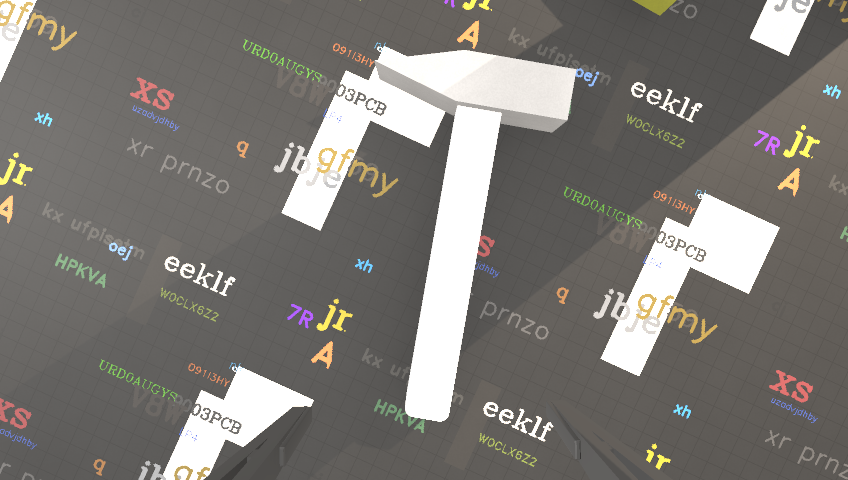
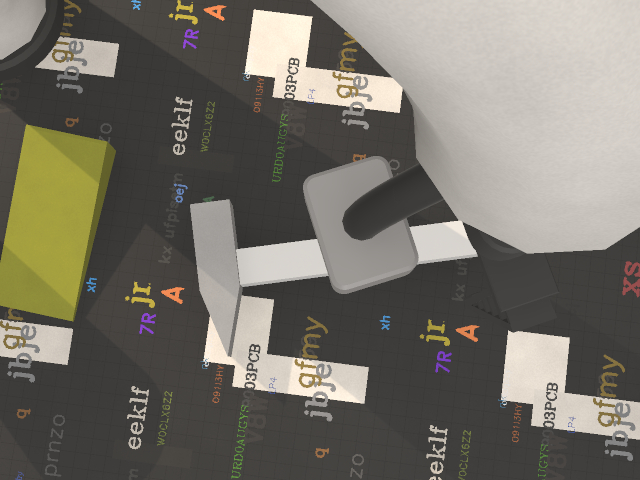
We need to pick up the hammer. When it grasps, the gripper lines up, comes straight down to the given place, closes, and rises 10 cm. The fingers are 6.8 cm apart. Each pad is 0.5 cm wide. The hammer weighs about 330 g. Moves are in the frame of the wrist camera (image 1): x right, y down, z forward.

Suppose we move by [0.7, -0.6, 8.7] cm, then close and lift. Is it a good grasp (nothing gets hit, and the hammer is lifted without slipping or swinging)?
No
